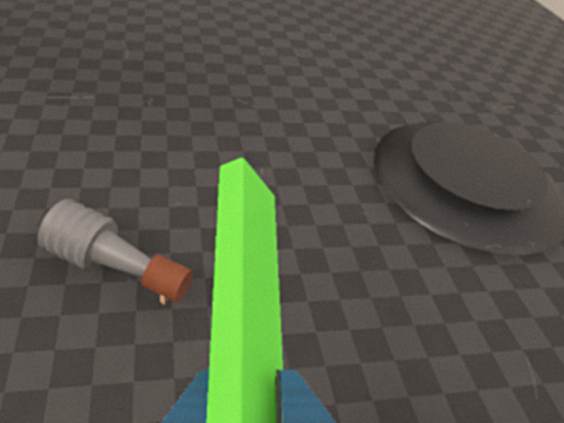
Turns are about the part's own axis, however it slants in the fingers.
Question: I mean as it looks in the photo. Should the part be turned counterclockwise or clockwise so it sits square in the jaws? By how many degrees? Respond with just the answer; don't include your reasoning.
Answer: 29° clockwise
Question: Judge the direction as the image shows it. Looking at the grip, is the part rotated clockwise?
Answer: no
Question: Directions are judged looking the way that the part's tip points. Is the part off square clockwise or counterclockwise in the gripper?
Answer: counterclockwise
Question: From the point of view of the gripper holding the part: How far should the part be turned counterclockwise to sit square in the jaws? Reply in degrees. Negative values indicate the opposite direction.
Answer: -29
